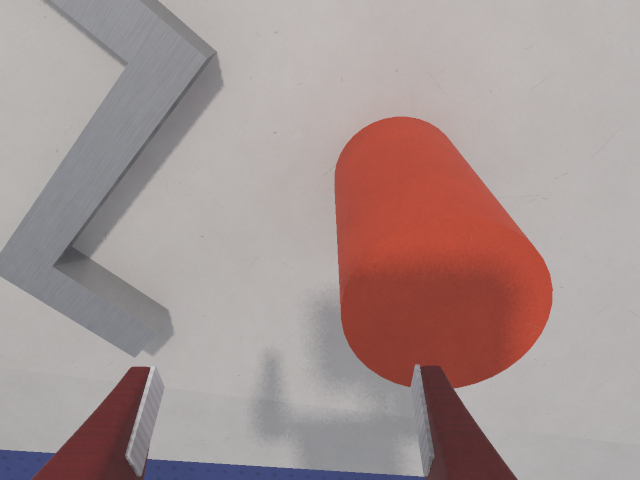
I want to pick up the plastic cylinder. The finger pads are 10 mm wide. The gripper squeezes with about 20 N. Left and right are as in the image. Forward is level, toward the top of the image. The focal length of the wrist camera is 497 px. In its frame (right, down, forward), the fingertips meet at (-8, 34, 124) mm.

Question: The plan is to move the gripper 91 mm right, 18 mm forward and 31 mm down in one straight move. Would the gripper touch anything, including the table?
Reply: Yes.
